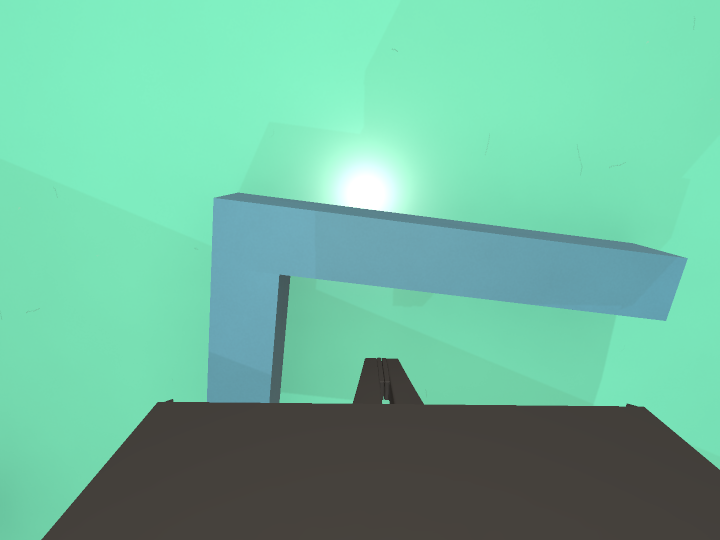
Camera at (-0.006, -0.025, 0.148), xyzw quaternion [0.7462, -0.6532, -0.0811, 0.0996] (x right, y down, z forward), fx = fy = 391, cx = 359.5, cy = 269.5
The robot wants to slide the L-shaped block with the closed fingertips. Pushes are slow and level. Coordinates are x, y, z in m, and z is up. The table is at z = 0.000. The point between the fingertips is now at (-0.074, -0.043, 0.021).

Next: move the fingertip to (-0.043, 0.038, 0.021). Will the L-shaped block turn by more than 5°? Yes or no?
Yes

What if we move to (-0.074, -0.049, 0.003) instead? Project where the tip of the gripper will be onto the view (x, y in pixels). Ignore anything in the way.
(393, 346)
